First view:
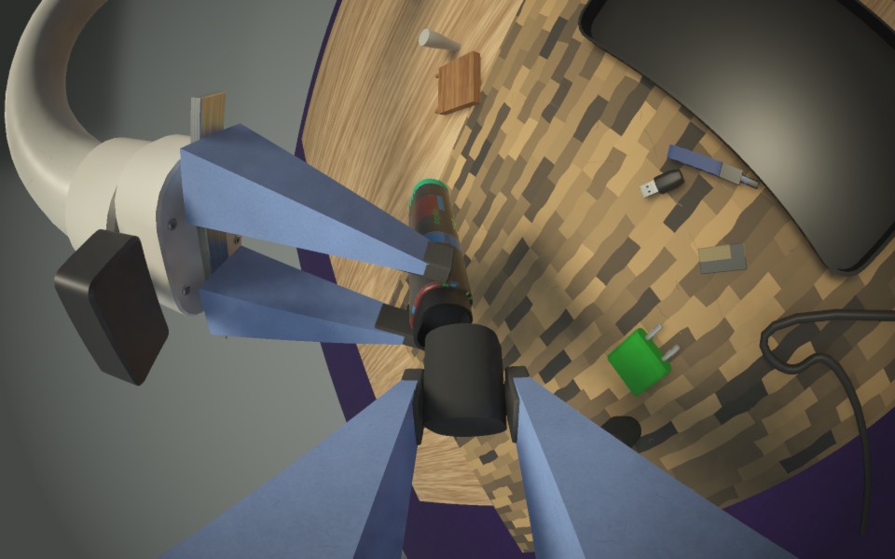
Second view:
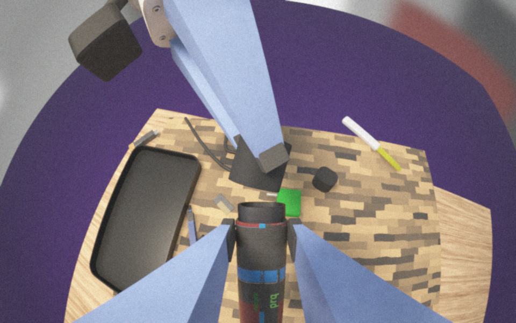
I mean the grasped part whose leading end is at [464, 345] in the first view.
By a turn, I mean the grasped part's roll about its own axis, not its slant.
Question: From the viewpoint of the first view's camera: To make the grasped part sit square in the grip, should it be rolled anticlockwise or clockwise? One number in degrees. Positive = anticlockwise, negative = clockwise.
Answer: -13
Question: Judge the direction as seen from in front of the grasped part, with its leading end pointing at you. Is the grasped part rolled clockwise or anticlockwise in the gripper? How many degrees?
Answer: Clockwise, 13°
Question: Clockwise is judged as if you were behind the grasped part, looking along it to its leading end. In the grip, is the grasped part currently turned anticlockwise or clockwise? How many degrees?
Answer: Anticlockwise, 13°
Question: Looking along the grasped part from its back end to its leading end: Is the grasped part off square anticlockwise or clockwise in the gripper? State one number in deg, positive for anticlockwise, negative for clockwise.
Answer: 13
